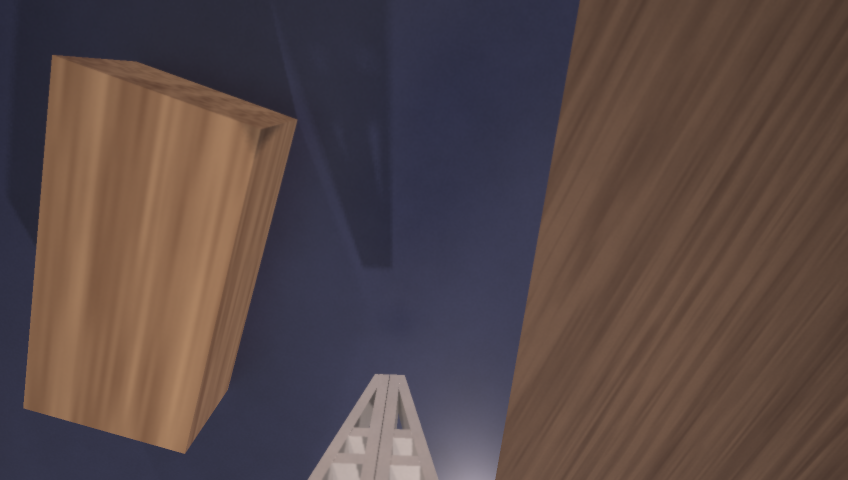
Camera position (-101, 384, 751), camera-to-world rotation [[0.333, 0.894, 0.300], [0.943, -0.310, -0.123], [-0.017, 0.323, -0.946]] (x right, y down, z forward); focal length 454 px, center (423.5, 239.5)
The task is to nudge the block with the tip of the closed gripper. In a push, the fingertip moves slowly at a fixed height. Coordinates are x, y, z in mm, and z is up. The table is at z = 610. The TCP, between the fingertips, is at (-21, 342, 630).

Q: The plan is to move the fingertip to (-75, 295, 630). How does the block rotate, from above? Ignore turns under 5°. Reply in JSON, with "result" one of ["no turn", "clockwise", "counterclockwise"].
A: {"result": "no turn"}
